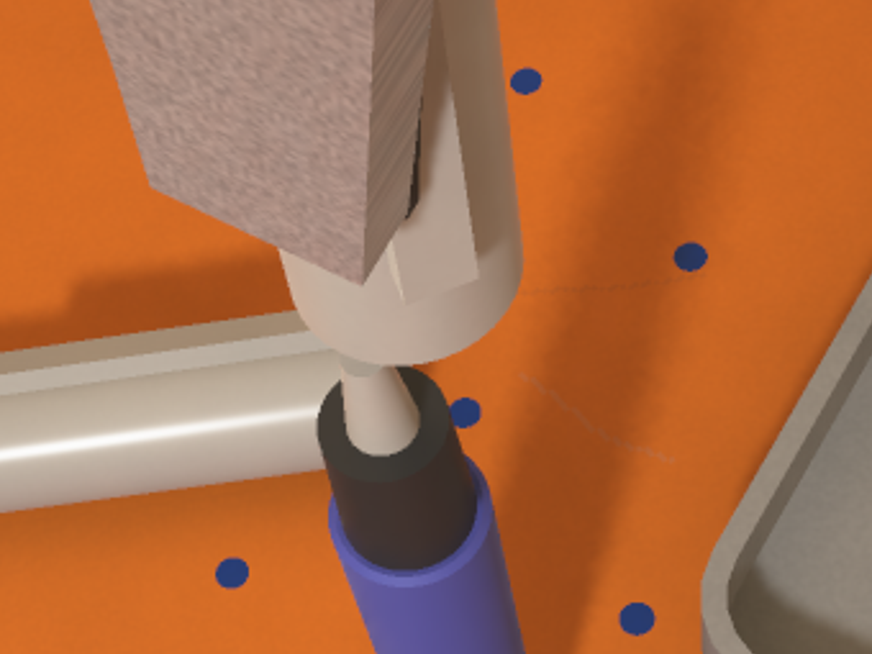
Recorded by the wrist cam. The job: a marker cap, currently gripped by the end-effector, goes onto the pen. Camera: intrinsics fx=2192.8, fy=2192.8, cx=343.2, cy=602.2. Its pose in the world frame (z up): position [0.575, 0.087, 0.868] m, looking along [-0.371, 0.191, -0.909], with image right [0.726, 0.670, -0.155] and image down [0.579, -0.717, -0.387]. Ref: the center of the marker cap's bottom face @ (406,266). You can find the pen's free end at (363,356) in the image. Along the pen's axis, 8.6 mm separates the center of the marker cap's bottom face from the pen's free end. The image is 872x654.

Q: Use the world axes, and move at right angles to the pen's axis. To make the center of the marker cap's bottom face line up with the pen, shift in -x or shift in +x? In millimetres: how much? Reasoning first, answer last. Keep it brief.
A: Move right ≈ -4.3 mm, along [0.57, 0.82, 0.00]
Move away from the camera ≈ -0.5 mm, along [-0.82, 0.57, 0.00]
x: -4.3 × 0.57 + -0.5 × -0.82 = -2.0 mm
So: 2.0 mm -x
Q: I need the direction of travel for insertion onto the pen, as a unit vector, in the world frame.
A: [0.00, 0.00, -1.00]
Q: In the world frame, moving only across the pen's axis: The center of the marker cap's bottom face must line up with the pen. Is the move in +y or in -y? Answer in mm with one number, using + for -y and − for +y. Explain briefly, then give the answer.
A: Move right ≈ -4.3 mm, along [0.57, 0.82, 0.00]
Move away from the camera ≈ -0.5 mm, along [-0.82, 0.57, 0.00]
y: -4.3 × 0.82 + -0.5 × 0.57 = -3.8 mm
So: 3.8
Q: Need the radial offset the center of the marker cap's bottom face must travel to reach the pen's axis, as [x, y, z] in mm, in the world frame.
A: [-2.0, -3.8, 0.0]
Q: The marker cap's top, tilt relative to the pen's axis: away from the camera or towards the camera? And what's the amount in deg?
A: 2 degrees away
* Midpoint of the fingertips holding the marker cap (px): (383,48)
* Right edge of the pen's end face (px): (385,350)
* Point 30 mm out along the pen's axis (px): (282,91)
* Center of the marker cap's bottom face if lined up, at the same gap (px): (343,290)
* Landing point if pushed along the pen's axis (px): (422,333)
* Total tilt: 2 degrees
